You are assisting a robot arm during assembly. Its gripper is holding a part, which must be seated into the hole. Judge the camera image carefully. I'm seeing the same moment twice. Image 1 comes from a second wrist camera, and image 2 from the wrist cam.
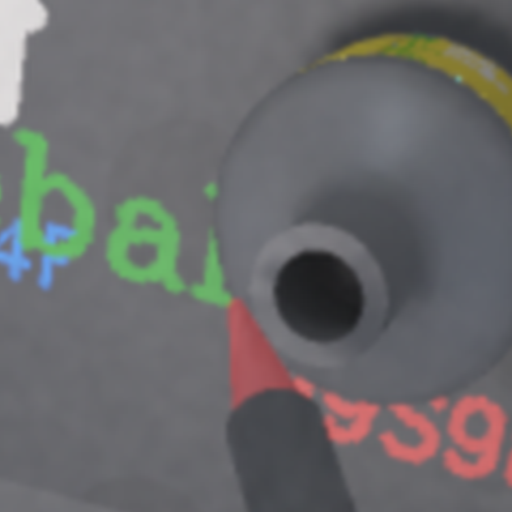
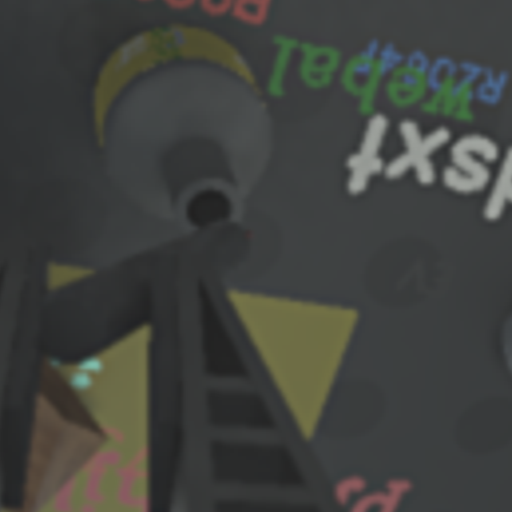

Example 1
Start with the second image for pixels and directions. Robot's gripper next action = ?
Swing the part's rear end 13° right and 29° away from the camera, pivoting on its tip. Shift the part 5 mm left and 3 mm toward the camera. Then guide it straight in.
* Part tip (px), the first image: [236, 305]
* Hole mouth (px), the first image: [318, 296]
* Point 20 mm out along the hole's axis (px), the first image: [269, 344]
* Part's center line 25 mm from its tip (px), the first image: [289, 475]
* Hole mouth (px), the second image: [209, 209]
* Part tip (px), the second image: [247, 234]
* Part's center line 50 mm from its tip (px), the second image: [177, 270]
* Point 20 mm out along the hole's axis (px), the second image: [226, 263]
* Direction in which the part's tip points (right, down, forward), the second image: [0.24, -0.14, 0.96]
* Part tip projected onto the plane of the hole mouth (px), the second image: [239, 212]
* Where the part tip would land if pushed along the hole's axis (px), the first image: [258, 285]

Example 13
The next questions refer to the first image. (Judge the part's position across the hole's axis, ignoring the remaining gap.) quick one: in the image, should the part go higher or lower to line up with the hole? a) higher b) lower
b

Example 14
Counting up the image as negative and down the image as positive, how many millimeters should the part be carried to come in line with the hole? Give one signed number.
+1 mm
